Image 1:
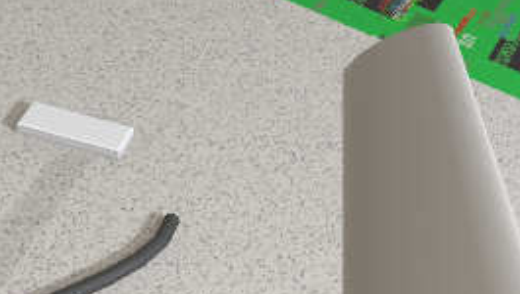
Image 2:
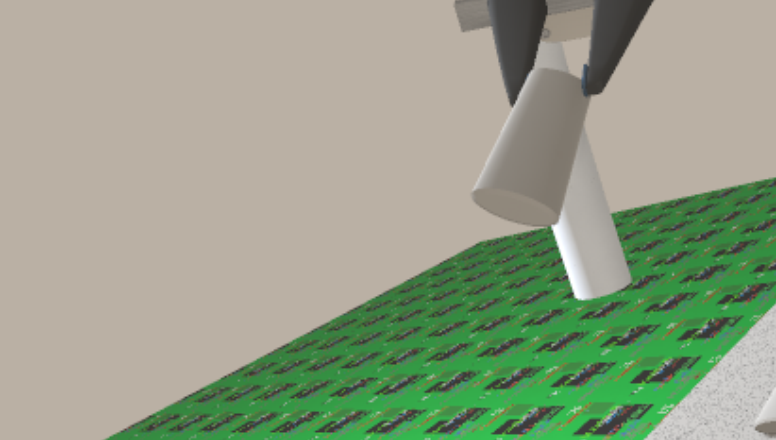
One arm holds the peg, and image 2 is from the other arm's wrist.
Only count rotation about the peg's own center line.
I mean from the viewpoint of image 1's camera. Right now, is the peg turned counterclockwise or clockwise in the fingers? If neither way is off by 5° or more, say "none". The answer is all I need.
Counterclockwise
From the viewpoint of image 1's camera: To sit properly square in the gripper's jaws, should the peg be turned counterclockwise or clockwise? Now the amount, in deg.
28° clockwise
